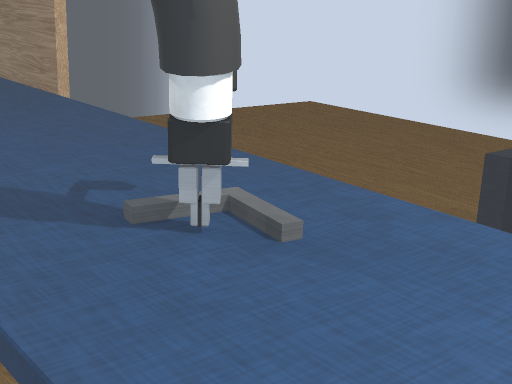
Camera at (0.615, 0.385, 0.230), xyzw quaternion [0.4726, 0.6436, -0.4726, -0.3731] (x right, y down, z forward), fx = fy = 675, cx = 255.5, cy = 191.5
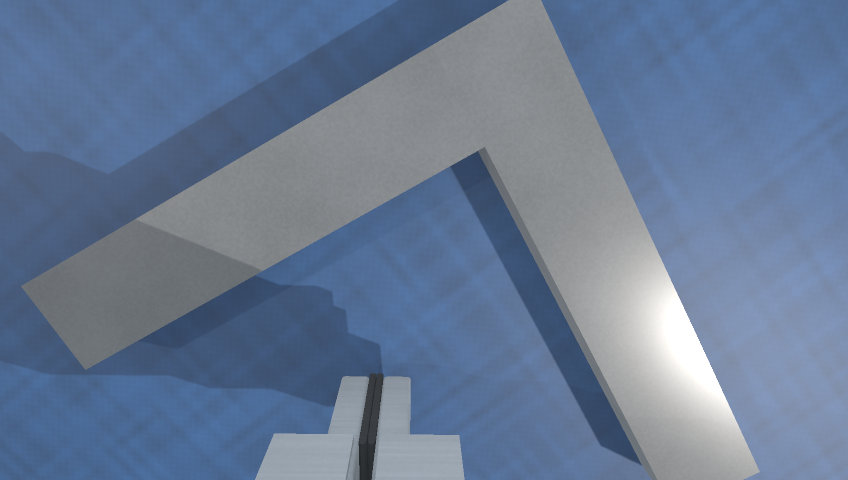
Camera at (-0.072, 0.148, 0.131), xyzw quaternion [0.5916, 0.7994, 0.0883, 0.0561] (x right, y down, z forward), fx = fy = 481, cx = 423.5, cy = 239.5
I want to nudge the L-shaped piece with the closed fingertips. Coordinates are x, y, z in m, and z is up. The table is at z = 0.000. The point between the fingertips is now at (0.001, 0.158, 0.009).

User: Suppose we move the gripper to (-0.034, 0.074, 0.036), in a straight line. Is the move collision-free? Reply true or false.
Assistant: true
